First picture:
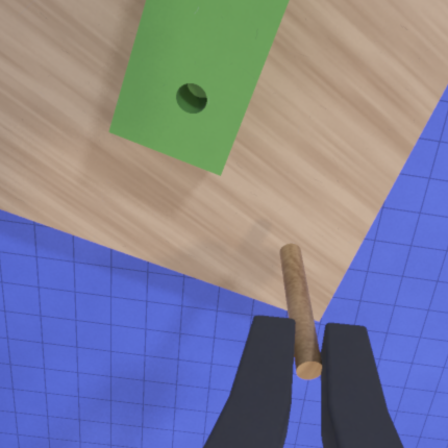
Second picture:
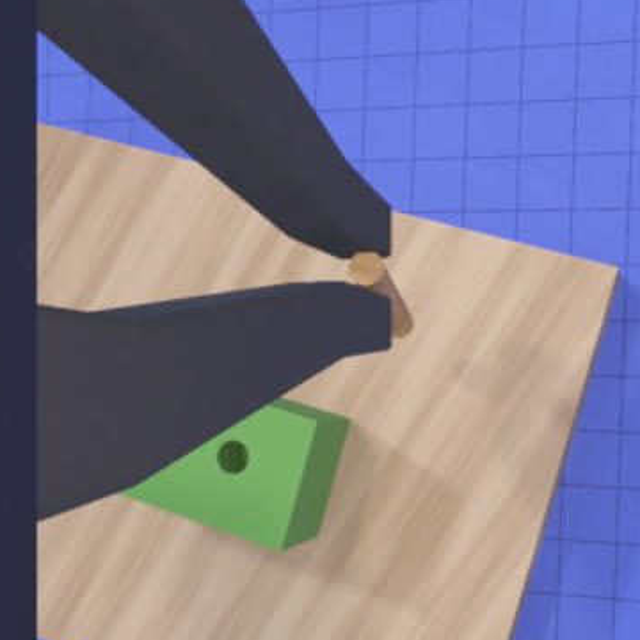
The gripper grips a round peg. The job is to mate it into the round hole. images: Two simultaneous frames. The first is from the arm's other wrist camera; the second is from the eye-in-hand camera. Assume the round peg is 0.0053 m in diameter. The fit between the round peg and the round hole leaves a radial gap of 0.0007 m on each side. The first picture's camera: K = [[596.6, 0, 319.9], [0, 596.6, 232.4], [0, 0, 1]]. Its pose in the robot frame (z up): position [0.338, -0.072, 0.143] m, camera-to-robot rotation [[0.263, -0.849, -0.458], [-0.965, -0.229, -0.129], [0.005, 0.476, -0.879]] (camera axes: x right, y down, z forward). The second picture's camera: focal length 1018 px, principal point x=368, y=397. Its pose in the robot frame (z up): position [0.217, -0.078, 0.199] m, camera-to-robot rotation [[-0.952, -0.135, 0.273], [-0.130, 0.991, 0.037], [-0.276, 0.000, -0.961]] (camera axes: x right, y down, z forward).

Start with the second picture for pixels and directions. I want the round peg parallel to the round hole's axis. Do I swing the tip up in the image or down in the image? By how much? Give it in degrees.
Up, 9°
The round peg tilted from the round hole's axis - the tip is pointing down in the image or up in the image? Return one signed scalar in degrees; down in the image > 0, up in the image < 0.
+9
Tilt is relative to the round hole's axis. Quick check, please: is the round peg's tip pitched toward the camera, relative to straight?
No
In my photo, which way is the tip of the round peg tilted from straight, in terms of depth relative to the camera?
Away from the camera
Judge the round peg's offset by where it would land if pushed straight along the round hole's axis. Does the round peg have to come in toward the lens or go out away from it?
out
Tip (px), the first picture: x=290, y=252
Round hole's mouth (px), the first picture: x=191, y=98
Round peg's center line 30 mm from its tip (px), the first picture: x=304, y=341
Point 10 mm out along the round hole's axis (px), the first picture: x=182, y=112
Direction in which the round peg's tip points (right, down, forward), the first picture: [-0.14, -0.58, 0.80]
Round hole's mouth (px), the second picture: x=232, y=457
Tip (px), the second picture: x=399, y=323
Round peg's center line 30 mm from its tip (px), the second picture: x=374, y=281
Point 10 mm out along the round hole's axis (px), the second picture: x=211, y=460
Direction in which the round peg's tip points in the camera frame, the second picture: [0.16, 0.15, 0.98]
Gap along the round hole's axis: 2.2 mm
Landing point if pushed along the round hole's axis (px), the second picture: x=402, y=324
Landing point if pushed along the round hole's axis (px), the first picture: x=290, y=247
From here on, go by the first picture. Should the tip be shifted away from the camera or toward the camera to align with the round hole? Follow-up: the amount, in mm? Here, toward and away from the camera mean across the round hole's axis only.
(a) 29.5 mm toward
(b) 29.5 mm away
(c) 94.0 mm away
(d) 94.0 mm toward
a
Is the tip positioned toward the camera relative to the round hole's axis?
No
